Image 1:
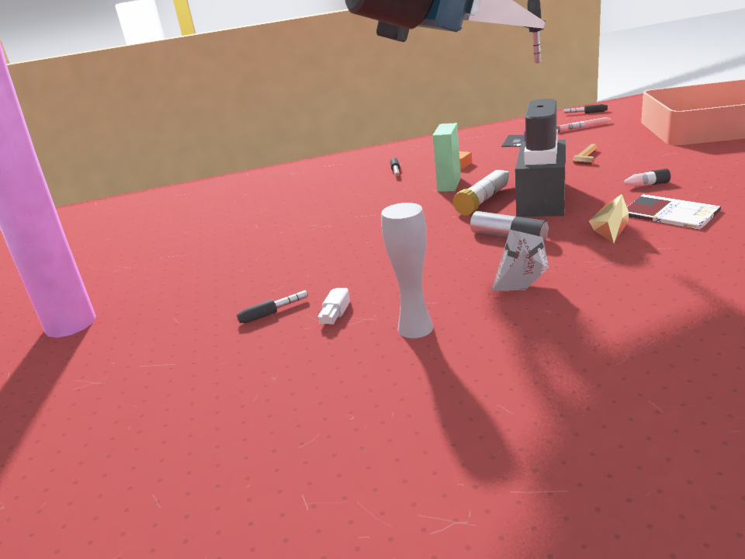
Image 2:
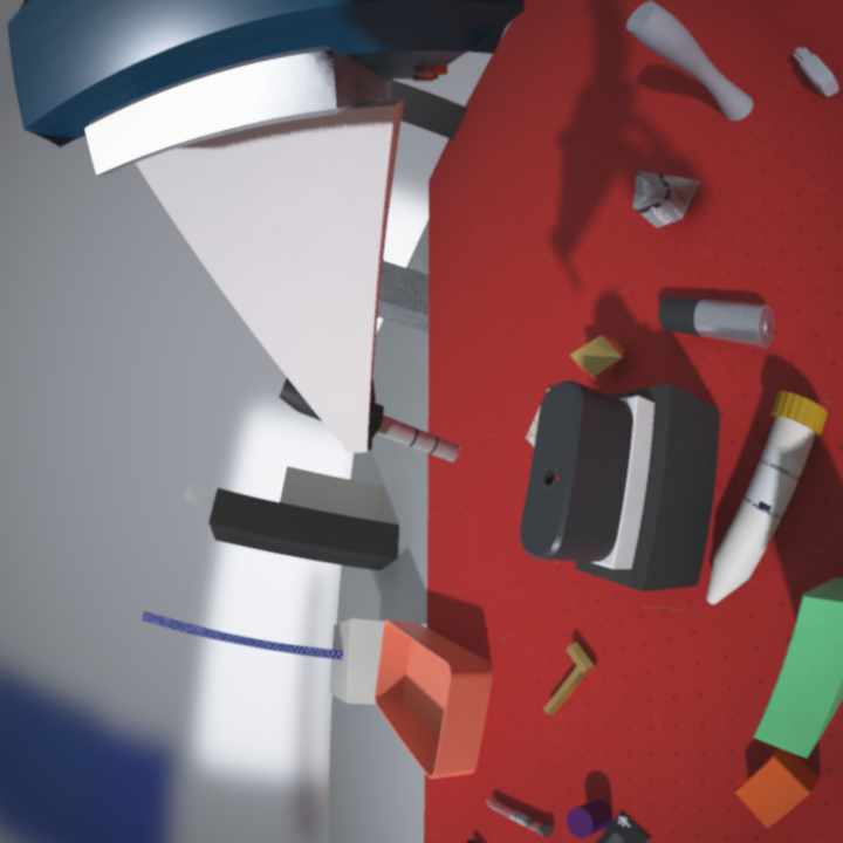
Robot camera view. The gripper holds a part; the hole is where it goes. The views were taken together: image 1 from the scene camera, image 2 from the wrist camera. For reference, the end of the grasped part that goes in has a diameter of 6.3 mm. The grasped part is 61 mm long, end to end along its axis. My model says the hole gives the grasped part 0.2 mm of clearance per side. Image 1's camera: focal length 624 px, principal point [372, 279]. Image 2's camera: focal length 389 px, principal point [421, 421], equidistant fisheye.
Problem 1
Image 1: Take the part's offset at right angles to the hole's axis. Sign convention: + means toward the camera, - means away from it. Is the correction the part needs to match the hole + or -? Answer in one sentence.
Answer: The correction is -.
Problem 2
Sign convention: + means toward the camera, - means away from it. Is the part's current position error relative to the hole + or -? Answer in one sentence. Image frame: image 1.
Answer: The error is +.
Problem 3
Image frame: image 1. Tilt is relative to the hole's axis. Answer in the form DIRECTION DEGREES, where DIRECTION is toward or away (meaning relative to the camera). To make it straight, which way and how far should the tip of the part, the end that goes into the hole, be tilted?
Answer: toward 7
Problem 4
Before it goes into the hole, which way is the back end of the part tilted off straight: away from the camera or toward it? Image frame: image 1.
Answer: The back end is tilted 7° toward the camera.
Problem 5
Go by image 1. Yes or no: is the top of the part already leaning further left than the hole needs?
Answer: yes
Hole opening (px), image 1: [540, 106]
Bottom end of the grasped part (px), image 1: [537, 62]
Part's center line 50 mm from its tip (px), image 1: [534, 7]
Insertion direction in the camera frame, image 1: [0.13, 0.88, 0.46]
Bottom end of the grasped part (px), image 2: [456, 453]
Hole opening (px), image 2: [549, 477]
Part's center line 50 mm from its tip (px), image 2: [317, 399]
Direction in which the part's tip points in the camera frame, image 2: [0.88, 0.36, 0.33]
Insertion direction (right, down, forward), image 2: [0.93, 0.23, 0.30]
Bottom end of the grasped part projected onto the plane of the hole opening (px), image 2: [552, 474]
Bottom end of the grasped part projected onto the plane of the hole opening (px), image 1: [538, 106]
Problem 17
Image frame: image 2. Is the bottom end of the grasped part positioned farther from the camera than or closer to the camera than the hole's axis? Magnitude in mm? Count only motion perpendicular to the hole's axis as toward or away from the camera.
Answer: Closer, 2 mm
